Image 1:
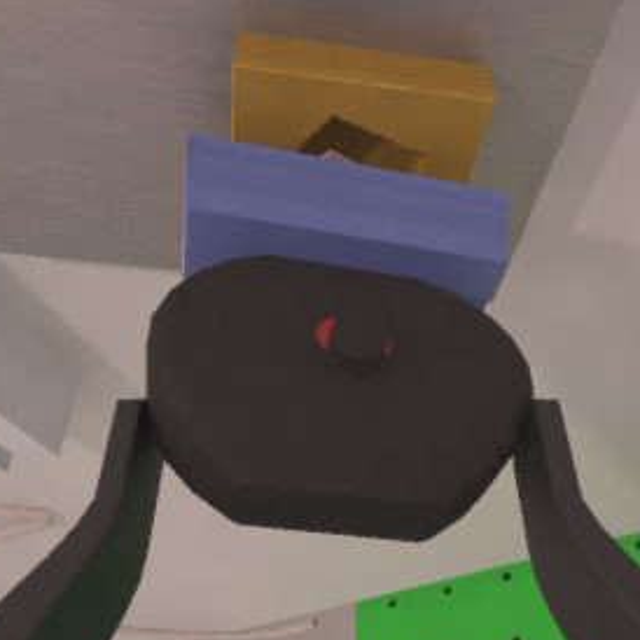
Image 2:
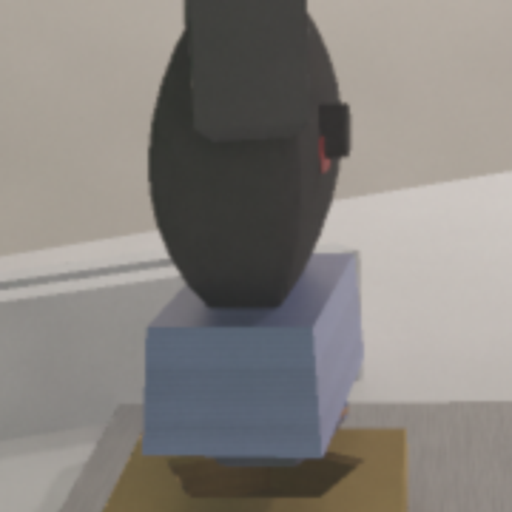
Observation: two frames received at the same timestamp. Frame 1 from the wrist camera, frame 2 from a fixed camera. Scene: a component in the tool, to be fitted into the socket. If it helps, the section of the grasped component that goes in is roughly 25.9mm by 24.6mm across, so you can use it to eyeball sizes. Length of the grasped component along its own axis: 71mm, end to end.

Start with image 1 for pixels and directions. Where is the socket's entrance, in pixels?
(348, 192)

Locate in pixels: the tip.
(338, 197)

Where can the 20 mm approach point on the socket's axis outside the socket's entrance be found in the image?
(349, 259)

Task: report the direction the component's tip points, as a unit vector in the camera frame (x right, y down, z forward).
[0.00, -0.80, 0.60]

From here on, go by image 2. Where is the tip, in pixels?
(264, 451)

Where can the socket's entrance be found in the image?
(261, 469)

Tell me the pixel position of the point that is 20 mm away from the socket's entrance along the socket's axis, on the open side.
(256, 347)

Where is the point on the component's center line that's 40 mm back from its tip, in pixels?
(254, 204)

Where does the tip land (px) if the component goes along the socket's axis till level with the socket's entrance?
(264, 465)

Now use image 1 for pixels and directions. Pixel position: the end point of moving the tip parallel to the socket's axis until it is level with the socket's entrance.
(338, 189)

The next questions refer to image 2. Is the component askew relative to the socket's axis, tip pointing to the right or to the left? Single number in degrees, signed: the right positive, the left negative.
0

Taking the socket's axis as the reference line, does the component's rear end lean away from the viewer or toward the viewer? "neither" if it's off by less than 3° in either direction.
neither

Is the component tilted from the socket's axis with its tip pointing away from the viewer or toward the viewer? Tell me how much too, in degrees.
0°

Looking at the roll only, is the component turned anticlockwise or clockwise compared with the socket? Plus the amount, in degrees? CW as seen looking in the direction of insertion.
clockwise, 4°

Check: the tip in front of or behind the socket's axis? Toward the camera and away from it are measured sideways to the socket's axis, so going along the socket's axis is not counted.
behind

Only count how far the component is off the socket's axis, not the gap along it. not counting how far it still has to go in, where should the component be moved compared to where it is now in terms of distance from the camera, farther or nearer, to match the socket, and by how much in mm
nearer, 2.0 mm
